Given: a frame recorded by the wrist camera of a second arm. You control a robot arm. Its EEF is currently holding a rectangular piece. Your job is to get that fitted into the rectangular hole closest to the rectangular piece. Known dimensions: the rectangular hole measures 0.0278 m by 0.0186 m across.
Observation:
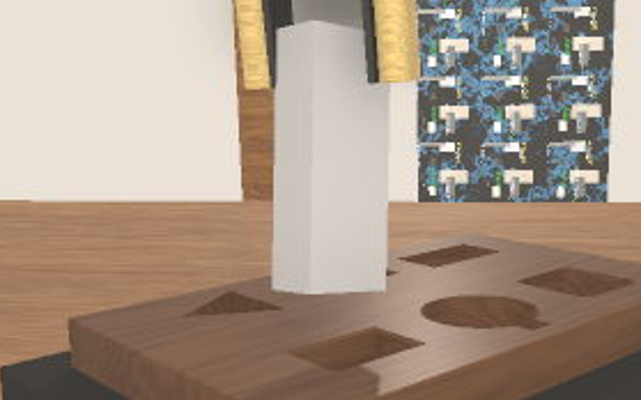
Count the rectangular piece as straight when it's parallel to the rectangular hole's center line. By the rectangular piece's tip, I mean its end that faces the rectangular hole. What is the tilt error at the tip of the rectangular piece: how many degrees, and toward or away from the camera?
10.2° toward the camera

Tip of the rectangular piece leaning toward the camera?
Yes

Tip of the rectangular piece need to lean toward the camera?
No

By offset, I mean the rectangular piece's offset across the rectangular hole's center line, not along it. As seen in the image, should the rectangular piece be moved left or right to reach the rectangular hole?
Right

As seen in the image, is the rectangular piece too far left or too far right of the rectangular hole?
Too far left

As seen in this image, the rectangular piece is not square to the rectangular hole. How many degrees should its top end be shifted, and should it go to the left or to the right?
2.5 degrees, to the left

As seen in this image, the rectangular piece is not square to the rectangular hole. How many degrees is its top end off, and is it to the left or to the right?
2.5 degrees, to the right

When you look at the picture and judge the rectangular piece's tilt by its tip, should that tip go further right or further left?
The tip should go further right.

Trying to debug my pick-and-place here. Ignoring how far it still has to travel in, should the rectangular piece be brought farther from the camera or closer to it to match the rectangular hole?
Closer
